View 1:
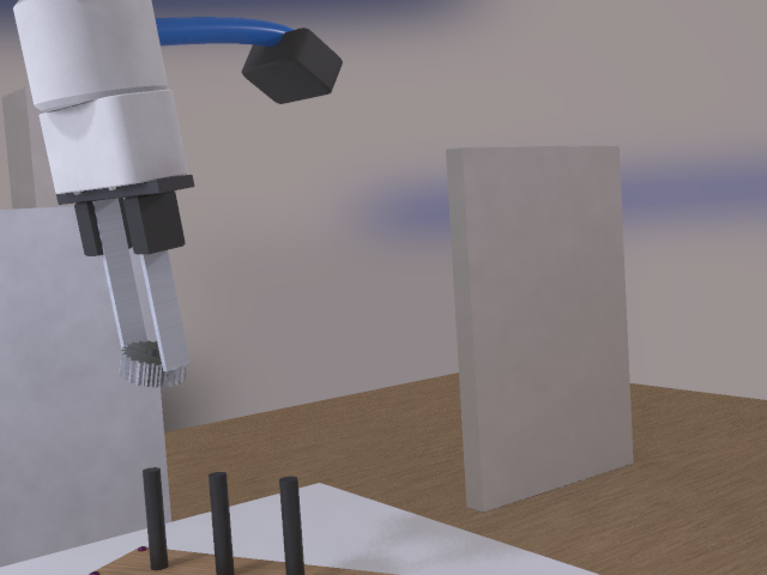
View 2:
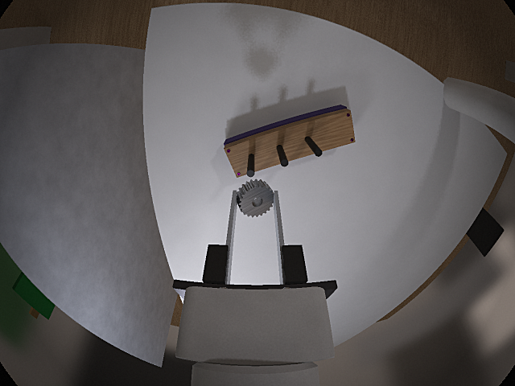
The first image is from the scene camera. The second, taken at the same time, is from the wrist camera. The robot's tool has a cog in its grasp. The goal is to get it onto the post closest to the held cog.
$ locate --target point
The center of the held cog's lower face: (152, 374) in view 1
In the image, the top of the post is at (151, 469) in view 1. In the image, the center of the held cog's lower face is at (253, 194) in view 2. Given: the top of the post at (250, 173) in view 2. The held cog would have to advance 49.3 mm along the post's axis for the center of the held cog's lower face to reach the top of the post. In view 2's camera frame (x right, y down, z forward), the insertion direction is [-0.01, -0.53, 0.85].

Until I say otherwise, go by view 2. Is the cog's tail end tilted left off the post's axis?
no
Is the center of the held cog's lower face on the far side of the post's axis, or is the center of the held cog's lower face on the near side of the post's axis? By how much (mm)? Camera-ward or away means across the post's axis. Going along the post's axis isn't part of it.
near side, 3.4 mm
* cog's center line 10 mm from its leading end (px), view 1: (154, 356)
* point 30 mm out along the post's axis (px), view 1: (146, 412)
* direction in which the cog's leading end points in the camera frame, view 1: [-0.16, 0.95, 0.28]
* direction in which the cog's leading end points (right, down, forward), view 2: [-0.31, -0.50, 0.81]
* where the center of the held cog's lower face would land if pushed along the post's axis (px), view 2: (253, 171)
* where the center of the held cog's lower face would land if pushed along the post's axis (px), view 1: (160, 469)
